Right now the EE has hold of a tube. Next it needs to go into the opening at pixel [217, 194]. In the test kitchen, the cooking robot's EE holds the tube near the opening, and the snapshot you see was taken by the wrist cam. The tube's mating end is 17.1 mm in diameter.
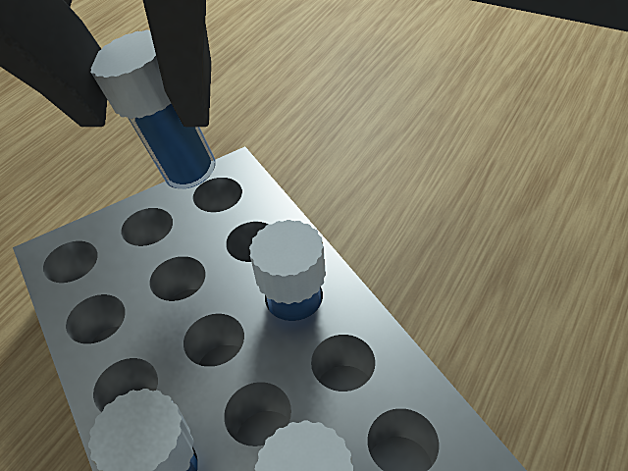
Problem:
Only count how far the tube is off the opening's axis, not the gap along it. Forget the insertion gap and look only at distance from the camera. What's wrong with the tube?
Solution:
Too close to the camera.

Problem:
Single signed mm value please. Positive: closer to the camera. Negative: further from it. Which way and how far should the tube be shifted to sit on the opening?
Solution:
-17.8

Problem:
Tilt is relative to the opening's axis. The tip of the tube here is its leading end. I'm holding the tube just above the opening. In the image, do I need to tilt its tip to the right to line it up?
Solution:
No

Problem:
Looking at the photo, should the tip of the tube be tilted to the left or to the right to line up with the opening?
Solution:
To the left.

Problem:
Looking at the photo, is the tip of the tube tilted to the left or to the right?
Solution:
To the right.

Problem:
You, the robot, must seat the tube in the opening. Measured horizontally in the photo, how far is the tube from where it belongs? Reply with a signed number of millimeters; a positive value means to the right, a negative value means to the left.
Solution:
-6.6 mm

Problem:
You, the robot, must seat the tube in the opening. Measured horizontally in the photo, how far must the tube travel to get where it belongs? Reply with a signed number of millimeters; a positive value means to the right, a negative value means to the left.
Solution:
+6.6 mm
